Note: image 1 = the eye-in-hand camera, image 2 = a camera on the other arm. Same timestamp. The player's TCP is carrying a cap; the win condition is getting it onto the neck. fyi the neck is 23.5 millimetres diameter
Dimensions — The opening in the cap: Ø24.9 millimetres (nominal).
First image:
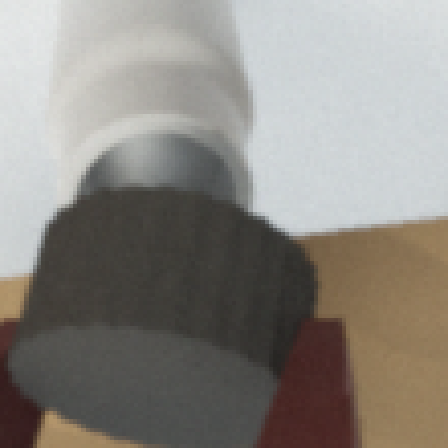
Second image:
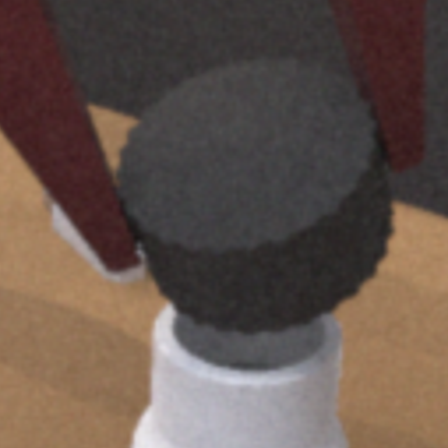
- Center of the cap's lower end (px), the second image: (271, 233)
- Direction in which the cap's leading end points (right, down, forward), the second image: [0.15, 0.71, 0.69]

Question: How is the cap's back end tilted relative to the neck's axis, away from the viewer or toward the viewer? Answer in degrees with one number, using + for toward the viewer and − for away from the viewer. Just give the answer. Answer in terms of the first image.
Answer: -20

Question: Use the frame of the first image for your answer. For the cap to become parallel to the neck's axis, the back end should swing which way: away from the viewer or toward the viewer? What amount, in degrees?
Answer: Toward, 20°
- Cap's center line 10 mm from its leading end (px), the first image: (162, 353)
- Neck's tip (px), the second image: (249, 328)
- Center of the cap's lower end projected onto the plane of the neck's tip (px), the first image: (171, 197)
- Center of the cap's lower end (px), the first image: (178, 268)
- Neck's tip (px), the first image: (156, 202)
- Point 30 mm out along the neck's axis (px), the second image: (265, 107)
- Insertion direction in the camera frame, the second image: [-0.09, 0.91, 0.39]

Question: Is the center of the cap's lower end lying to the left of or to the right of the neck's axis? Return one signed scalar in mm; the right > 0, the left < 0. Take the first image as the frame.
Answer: +1.8
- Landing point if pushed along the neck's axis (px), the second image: (264, 326)

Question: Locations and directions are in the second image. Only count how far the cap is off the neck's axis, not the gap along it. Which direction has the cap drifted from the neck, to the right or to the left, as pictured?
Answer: It has drifted to the right.

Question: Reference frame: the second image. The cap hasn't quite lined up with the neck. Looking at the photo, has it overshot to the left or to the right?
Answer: It has overshot to the right.
